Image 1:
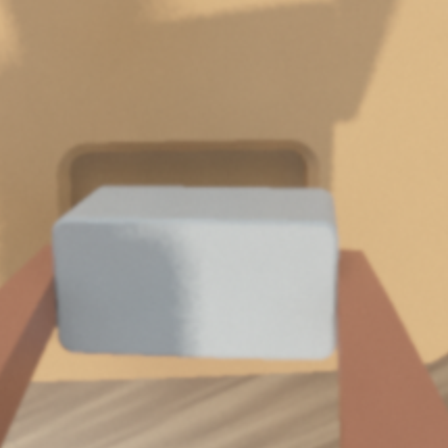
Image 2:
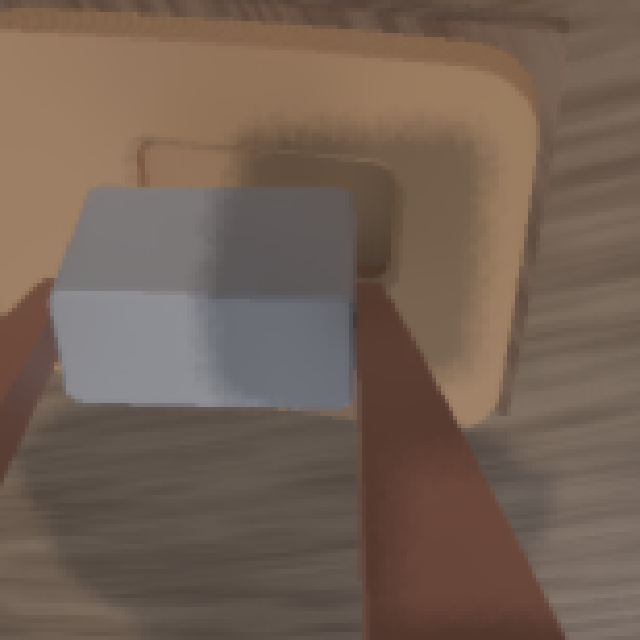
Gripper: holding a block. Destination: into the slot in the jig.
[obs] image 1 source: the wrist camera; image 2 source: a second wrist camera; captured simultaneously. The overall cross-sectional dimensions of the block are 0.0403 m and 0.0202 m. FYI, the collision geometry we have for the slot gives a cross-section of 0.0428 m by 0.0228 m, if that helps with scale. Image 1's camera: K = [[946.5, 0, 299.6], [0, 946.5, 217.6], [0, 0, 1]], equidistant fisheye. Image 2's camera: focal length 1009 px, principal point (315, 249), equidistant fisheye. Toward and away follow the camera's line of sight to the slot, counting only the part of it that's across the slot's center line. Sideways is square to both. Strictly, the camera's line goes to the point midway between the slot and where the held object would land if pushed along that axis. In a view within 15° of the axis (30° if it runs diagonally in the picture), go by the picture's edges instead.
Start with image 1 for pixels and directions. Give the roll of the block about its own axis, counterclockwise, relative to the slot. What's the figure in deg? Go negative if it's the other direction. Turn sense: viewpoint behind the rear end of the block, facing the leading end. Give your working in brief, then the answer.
Across its leading end, its midline runs from (97, 244) to (330, 248)
Matched to the slot, that would run from (97, 244) to (330, 248)
So it's rolled about 0°
So: 0
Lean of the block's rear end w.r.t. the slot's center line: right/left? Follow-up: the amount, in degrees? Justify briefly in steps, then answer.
Leading end at (212, 246)
20 mm back along its center line: (198, 278)
If it were straight, that would be at (223, 276)
The difference has a component of 25.1 px left
At about 6.83 px/mm, that's 25.1 / 6.83 = 3.7 mm
Its rear end leans asin(3.7 / 20) = 11° that way, so its leading end points right
So: left, 11 degrees
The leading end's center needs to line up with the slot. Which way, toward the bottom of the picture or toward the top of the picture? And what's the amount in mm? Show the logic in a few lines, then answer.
Leading end at (212, 246), slot at (189, 215)
Gap along the axis ≈ 11.6 mm
Pushed straight in, it lands at (207, 232)
Its miss has a component of 16.8 px toward the bottom of the picture
Scale that way ≈ 5.51 px/mm
Offset = 16.8 / 5.51 = 3.0 mm
So: up, 3.0 mm
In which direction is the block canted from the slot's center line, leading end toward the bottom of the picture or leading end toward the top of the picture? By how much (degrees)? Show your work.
Leading end at (212, 246)
20 mm back along its center line: (198, 278)
If it were straight, that would be at (223, 276)
The difference has a component of 1.2 px toward the bottom of the picture
At about 6.63 px/mm, that's 1.2 / 6.63 = 0.2 mm
Its rear end leans asin(0.2 / 20) = 1° that way, so its leading end points toward the top of the picture
So: up, 1 degree
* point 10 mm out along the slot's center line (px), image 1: (193, 227)
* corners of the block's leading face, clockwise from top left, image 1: (96, 188), (331, 191), (329, 303), (100, 298)
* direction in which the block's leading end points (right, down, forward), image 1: [0.02, -0.20, 0.98]
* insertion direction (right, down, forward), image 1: [-0.17, -0.19, 0.97]
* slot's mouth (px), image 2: (260, 216)
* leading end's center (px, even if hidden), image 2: (221, 240)
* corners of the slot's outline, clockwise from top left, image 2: (130, 144), (393, 172), (386, 288), (143, 256)
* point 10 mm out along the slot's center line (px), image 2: (244, 252)
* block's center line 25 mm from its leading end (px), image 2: (203, 348)
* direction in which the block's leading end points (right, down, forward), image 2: [0.02, -0.58, 0.81]
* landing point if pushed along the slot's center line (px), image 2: (241, 199)
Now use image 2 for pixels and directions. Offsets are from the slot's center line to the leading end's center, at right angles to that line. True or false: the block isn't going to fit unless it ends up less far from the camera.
False
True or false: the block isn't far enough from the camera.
True
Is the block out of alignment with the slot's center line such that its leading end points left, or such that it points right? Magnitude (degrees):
left, 10 degrees
